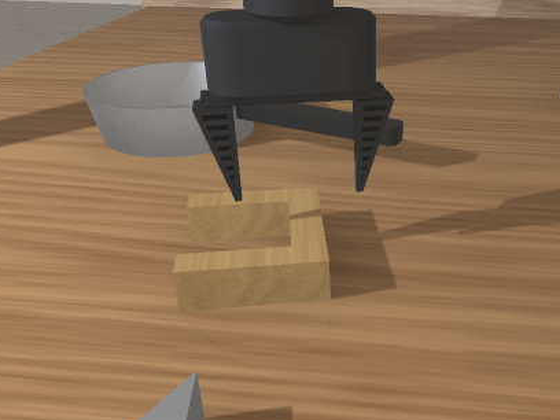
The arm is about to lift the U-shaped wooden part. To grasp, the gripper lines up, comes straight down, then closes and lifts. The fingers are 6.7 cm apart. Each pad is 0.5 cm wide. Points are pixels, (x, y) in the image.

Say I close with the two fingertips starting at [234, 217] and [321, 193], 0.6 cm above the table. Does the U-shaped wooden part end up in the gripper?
No.
